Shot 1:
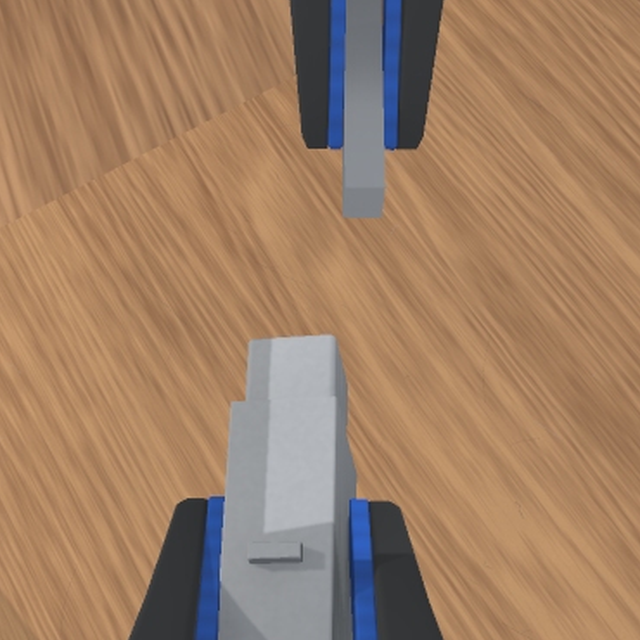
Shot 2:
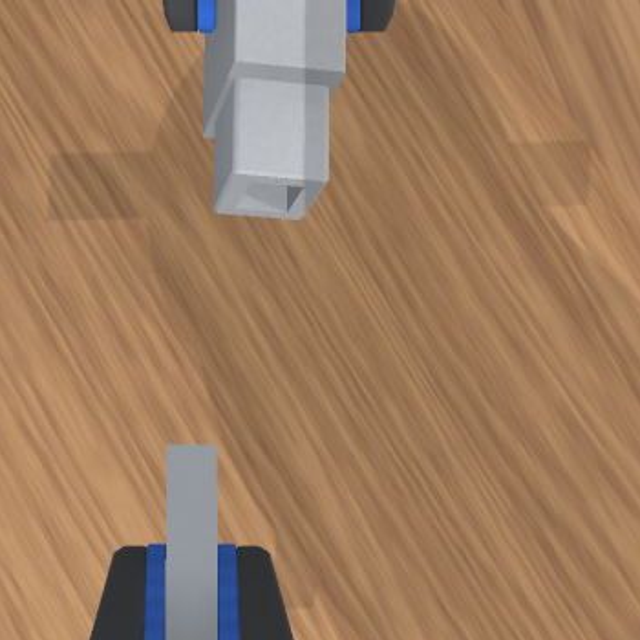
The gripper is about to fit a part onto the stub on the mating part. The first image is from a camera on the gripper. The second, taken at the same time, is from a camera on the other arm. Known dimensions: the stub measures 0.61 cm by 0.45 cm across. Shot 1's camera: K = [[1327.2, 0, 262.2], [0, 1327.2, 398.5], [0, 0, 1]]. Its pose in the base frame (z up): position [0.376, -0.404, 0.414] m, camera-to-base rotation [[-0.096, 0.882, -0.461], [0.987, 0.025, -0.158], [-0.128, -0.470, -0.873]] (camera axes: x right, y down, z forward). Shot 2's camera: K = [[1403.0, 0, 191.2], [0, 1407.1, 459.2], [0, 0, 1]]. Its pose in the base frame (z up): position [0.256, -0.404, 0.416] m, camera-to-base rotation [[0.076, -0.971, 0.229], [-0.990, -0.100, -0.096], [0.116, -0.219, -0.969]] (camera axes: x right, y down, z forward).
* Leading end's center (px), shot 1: (299, 362)
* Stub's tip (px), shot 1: (363, 202)
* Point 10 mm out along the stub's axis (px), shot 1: (364, 278)
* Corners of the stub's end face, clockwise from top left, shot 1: (344, 187), (385, 187), (381, 217), (342, 217)
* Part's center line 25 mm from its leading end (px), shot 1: (291, 589)
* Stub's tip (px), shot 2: (191, 454)
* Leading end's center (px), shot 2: (269, 197)
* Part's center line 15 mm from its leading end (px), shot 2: (271, 48)
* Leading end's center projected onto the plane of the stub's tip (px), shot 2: (273, 437)
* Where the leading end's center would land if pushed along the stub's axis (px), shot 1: (301, 175)
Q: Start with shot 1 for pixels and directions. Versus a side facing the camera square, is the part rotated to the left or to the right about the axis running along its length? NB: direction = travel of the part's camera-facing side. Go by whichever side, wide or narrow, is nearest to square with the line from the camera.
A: Left
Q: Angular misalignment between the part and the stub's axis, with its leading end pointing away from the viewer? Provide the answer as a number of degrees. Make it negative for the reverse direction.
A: 4.8
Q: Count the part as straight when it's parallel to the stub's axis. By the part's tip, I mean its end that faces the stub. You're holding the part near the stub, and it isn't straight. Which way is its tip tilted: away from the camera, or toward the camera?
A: away
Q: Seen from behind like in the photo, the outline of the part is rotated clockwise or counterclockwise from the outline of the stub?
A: counterclockwise
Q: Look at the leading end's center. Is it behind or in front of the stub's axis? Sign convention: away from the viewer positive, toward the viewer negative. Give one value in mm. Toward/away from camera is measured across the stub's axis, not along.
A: -5.7
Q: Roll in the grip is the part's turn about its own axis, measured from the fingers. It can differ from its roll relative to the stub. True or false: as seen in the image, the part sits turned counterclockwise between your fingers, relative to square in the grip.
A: True
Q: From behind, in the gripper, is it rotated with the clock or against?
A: against
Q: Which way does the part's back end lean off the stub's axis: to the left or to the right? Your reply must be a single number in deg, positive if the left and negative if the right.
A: 1.2
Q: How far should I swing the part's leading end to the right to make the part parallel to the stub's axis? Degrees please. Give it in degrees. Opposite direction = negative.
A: -1.2
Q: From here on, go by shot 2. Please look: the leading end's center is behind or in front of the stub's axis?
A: In front
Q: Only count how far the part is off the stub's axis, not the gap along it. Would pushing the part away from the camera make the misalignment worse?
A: No
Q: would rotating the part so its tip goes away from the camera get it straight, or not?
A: no
